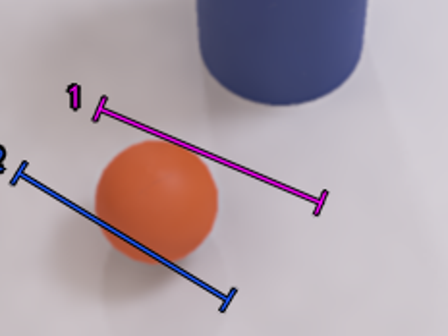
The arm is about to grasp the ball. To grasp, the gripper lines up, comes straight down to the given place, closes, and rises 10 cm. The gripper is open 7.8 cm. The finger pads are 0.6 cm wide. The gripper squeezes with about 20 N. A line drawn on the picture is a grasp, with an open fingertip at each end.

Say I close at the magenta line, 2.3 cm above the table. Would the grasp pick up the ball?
No.
